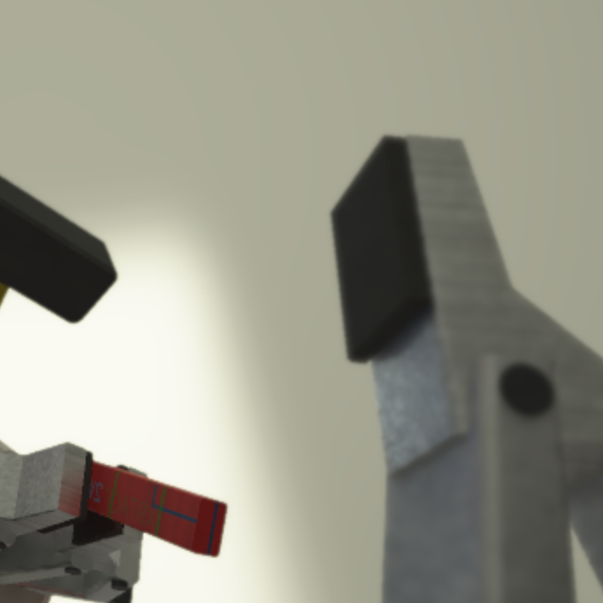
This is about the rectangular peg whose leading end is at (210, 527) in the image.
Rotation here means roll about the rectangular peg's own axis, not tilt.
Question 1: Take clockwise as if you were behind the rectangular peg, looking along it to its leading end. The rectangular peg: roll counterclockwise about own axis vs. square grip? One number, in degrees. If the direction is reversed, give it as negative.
-8
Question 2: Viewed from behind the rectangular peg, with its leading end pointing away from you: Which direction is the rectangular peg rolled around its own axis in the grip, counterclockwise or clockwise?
Clockwise
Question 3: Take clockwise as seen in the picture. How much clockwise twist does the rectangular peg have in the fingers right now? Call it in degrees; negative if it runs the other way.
-8
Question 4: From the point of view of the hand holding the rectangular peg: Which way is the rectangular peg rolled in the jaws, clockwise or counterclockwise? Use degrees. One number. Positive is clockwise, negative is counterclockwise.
8
